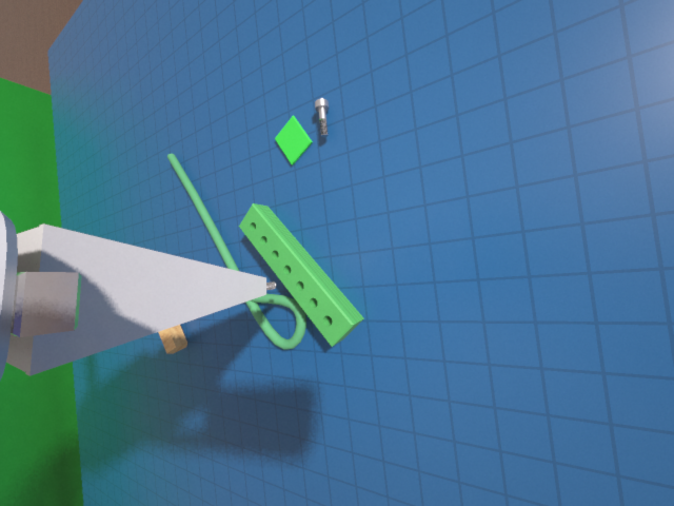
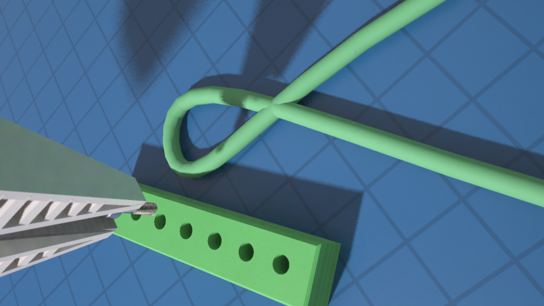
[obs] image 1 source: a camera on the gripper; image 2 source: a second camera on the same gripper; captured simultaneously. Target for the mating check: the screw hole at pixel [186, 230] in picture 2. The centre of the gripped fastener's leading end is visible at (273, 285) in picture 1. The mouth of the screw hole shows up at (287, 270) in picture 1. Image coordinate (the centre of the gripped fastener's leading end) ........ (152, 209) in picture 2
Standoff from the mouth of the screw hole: 11.0 mm
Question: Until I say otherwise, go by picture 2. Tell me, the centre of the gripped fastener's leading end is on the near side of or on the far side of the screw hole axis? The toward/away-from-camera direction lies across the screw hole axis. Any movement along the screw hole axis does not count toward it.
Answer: Far side
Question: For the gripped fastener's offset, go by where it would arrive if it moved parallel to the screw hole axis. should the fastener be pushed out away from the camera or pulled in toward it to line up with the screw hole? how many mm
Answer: pulled in toward the camera, 3.9 mm
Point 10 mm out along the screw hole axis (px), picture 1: (274, 271)
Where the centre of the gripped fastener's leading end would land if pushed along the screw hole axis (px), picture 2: (178, 211)
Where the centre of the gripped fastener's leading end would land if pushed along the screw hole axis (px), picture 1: (287, 282)
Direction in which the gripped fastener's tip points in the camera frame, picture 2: [0.48, 0.17, 0.86]
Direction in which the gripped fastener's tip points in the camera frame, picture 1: [0.54, -0.01, 0.84]
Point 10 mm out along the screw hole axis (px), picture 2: (162, 230)
